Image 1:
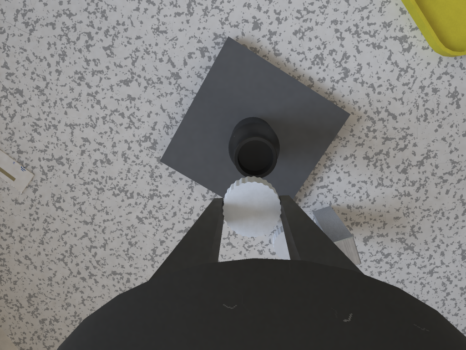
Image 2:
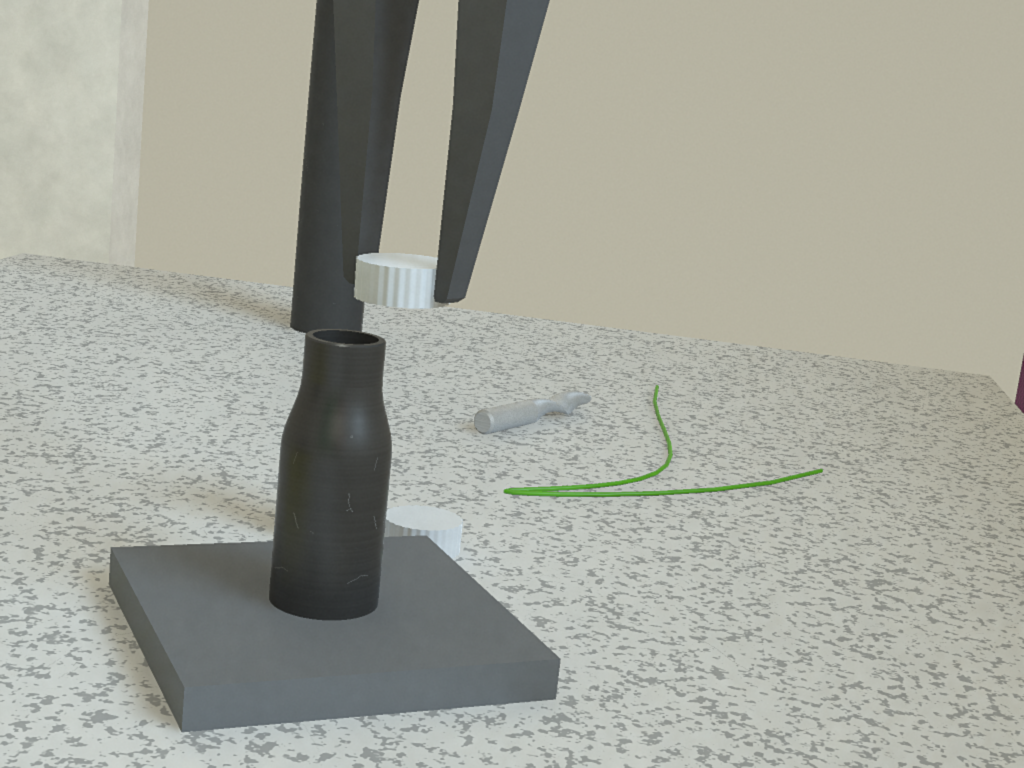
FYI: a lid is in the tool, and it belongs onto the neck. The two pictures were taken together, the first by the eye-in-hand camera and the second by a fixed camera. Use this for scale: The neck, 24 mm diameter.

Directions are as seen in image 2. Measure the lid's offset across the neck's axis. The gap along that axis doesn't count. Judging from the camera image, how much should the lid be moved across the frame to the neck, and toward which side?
15.9 mm toward the left
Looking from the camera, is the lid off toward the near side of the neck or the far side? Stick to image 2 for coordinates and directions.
Far side
